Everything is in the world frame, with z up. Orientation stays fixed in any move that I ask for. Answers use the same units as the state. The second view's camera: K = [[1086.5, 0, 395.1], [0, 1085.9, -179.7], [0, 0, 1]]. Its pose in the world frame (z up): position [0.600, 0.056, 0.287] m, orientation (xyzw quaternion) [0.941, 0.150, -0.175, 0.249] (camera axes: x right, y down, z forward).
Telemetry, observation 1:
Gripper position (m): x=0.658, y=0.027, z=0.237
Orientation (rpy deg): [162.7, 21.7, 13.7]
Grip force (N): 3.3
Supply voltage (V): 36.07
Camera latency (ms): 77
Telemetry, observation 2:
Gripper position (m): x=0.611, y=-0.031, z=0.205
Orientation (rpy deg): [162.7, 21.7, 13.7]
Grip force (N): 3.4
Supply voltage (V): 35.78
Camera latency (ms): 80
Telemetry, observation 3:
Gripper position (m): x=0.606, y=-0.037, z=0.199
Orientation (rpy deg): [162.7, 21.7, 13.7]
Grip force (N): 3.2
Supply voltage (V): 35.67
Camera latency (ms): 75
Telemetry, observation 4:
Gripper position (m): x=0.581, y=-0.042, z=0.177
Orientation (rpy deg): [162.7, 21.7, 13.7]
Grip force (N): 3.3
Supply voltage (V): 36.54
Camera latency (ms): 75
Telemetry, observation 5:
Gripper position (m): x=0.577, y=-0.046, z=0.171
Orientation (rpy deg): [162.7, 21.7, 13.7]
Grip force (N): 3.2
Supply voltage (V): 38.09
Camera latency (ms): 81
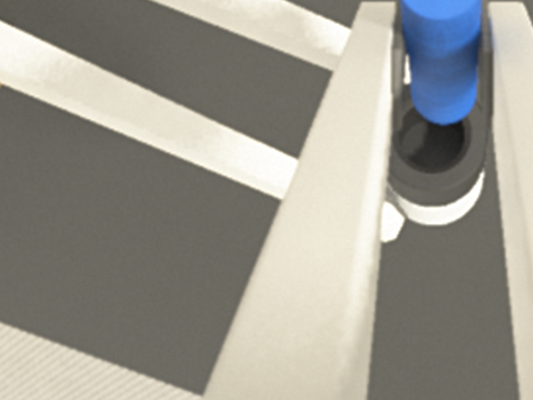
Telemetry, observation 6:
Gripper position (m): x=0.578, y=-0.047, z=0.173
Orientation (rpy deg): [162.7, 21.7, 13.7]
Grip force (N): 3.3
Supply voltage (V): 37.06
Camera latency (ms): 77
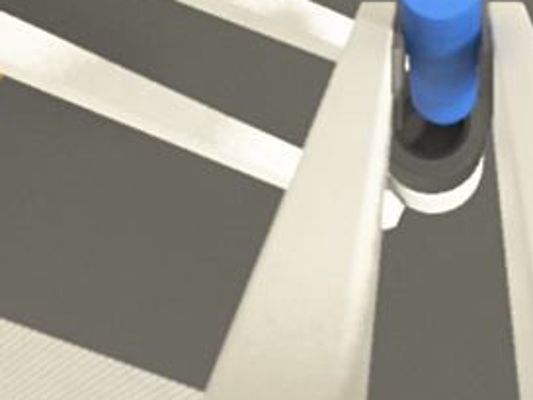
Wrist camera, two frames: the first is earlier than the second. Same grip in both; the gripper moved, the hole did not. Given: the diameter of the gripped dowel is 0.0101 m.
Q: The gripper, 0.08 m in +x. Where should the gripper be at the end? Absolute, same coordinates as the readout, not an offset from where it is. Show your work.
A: Now at x=0.578, y=-0.047, z=0.173
Move by x=0.080, y=0.000, z=0.000
x: 0.578 + 0.080 = 0.658
y: -0.047 + 0.000 = -0.047
z: 0.173 + 0.000 = 0.173
Answer: x=0.658, y=-0.047, z=0.173
